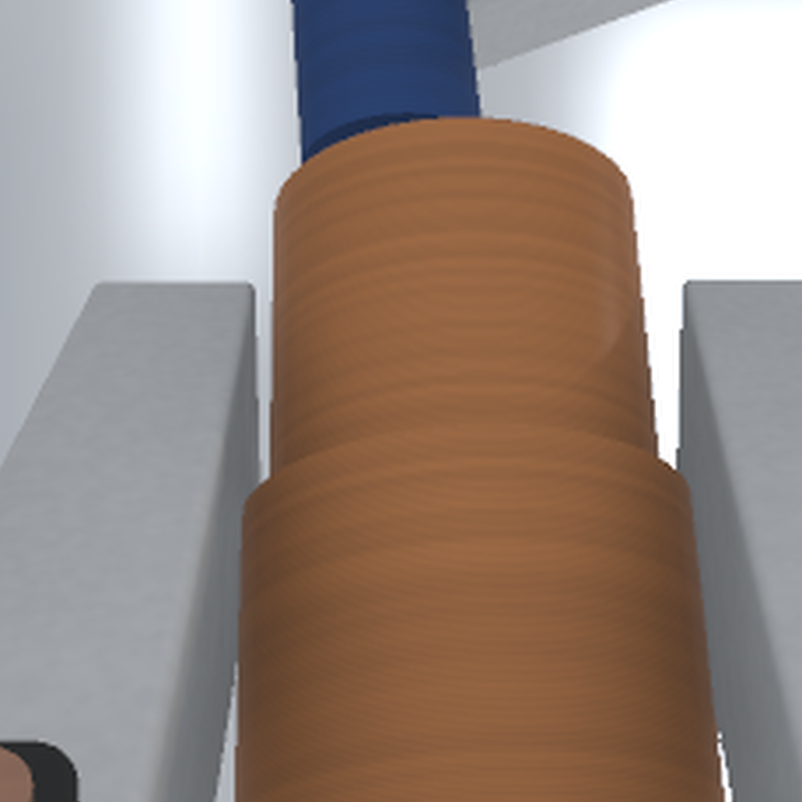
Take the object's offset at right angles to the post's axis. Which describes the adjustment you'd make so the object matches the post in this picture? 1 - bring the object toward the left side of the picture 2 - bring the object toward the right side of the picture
1
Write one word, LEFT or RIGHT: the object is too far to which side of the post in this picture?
RIGHT
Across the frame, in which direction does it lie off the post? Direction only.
right
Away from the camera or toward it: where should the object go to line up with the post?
Away from it
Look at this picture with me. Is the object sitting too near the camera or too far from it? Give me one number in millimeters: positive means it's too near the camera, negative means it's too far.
+2 mm
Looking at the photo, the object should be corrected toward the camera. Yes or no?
No
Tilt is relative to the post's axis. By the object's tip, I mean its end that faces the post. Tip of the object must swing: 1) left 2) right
1
